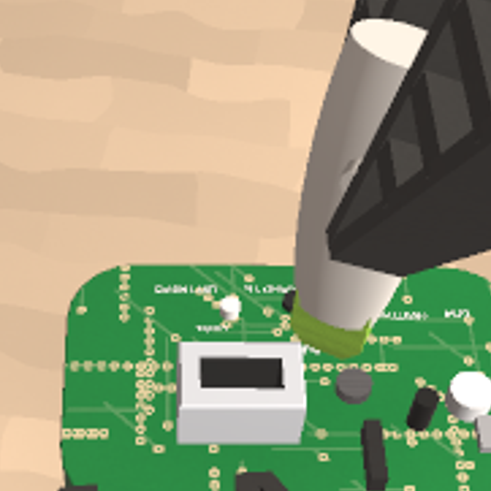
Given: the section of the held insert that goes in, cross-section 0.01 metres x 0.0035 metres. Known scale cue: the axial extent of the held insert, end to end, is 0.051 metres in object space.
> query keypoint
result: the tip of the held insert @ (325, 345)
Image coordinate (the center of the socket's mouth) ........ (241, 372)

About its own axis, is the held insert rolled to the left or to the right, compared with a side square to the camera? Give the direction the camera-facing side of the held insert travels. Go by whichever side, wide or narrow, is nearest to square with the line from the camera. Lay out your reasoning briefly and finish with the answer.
Across its tip, its midline runs from (304, 337) to (345, 354)
Square to the camera, that would run from (303, 340) to (346, 351)
So it's rolled about 9° to the left
Answer: Left
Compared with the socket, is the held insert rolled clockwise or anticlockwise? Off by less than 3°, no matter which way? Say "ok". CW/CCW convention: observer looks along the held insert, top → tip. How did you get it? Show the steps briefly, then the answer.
Across its tip, its midline runs from (304, 337) to (345, 354)
Matched to the socket, that would run from (302, 345) to (347, 345)
So it's rolled about 26° clockwise
Answer: Clockwise
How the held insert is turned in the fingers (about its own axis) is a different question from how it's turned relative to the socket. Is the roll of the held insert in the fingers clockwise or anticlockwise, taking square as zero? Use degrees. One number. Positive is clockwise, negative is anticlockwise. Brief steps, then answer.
Across its tip, its midline runs from (304, 337) to (345, 354)
Square in the fingers, that would run from (302, 345) to (347, 345)
So it's rolled about 26° clockwise
Answer: 26
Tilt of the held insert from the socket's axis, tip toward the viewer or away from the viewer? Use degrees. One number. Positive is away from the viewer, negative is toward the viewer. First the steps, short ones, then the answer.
Tip at (325, 345)
50 mm back along its center line: (402, 56)
If it were straight, that would be at (398, 35)
The difference has a component of 19.8 px toward the viewer
At about 6.92 px/mm, that's 19.8 / 6.92 = 2.9 mm
Its top leans asin(2.9 / 50) = 3° that way, so its tip points away from the viewer
Answer: 3
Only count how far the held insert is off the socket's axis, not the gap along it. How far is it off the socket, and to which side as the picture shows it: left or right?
10.6 mm to the right
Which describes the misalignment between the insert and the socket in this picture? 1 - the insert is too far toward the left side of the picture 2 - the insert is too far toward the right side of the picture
2
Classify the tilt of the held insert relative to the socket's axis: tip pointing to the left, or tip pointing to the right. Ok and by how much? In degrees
Left, 1°
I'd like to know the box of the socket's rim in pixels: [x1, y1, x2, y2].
[201, 358, 282, 387]
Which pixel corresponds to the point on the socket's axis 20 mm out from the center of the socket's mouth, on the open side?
(253, 282)
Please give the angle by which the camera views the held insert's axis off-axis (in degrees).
34°
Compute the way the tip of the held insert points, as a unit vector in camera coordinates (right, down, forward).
[-0.05, 0.47, 0.88]
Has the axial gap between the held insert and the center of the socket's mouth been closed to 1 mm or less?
No
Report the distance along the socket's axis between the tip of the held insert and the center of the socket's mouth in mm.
9.3 mm
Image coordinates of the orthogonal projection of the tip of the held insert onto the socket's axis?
(246, 333)
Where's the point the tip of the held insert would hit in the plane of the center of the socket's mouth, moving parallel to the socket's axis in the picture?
(315, 384)
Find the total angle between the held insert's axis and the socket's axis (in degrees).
3°
